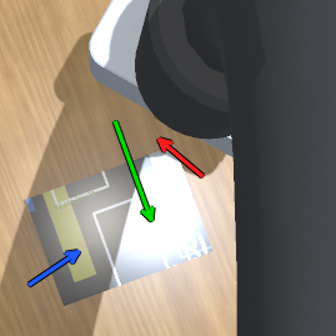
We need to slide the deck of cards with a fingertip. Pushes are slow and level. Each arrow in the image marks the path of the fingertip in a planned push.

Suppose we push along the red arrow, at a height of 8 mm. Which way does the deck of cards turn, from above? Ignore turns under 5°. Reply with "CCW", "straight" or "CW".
CCW
